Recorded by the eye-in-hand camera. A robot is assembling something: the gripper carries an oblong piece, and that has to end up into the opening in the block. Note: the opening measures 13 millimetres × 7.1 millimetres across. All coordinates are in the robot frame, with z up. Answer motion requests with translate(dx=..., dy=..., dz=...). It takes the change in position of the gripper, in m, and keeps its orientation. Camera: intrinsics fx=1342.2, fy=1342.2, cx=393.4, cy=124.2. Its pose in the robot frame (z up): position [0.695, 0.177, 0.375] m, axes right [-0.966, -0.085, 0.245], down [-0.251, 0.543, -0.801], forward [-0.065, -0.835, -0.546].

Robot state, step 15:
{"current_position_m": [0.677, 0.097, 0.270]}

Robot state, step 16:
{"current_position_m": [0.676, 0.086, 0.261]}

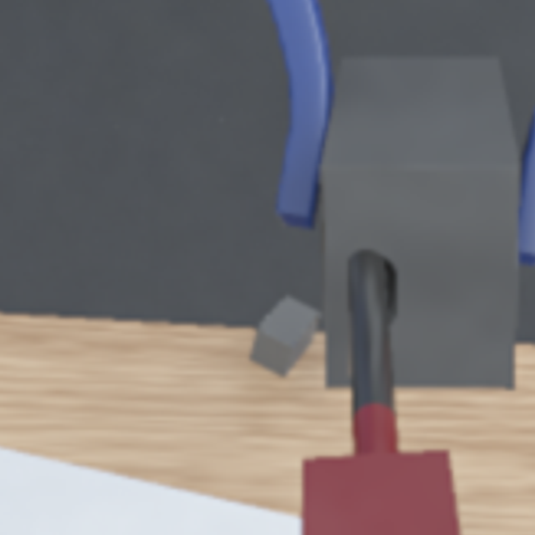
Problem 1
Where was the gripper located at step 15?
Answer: [0.677, 0.097, 0.270]
